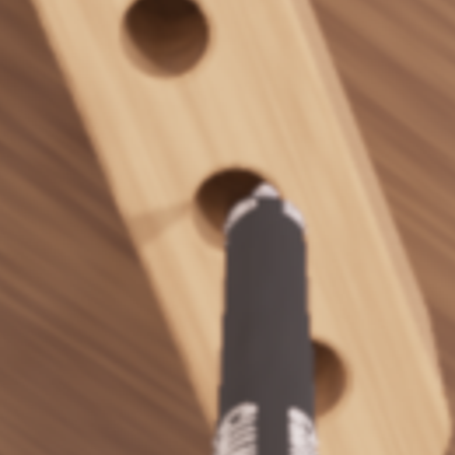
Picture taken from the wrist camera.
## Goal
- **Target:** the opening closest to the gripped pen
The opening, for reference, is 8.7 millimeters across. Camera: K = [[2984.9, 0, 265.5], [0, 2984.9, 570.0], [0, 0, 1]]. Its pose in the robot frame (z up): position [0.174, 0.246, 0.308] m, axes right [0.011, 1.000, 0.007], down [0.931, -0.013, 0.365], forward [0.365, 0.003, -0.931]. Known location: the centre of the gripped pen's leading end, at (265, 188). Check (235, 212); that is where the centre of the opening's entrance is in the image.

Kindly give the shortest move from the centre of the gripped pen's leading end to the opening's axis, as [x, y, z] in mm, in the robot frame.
[4.0, -2.9, 0.0]
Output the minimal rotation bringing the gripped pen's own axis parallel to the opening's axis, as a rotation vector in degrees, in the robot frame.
[0, 0, 0]
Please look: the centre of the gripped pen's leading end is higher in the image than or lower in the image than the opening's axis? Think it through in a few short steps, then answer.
Leading end at (265, 188), opening at (235, 212)
Gap along the axis ≈ 6.9 mm
Pushed straight in, it lands at (265, 170)
Its miss has a component of 41.6 px up in the image
Scale that way ≈ 10.21 px/mm
Offset = 41.6 / 10.21 = 4.1 mm
Final answer: Higher
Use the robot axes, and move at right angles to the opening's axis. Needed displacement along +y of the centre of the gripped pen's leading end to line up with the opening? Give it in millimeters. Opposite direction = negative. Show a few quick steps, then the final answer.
Move right ≈ -2.9 mm, along [0.01, 1.00, 0.00]
Move down in the image ≈ 4.1 mm, along [1.00, -0.01, 0.00]
y: -2.9 × 1.0 + 4.1 × -0.01 = -2.9 mm
Final answer: -2.9
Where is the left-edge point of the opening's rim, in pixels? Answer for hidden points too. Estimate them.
(190, 212)
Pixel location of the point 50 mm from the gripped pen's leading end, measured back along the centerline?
(265, 345)
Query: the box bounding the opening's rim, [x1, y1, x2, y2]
[190, 168, 280, 255]
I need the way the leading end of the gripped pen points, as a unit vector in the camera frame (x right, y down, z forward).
[0.00, -0.36, 0.93]
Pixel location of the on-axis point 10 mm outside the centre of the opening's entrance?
(235, 239)
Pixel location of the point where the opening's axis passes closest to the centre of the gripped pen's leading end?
(235, 230)
